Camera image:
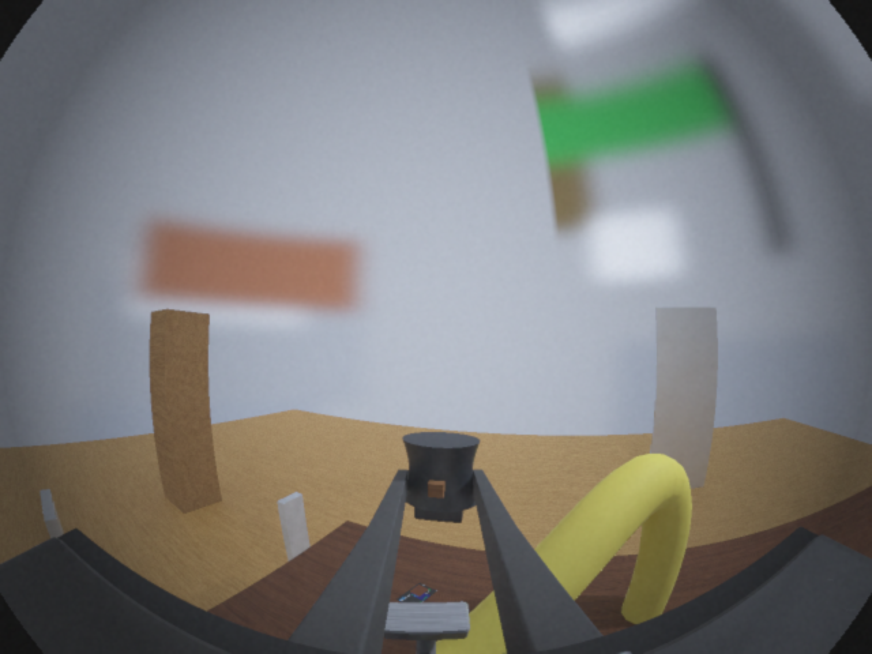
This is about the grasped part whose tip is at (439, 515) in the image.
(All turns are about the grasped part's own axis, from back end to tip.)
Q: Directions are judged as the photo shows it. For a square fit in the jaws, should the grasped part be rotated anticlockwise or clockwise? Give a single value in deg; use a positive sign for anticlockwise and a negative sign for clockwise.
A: 10
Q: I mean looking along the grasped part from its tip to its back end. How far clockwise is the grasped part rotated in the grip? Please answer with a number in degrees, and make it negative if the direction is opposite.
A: -10
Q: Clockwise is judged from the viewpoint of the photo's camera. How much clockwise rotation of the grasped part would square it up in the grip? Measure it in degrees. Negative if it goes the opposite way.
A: -10
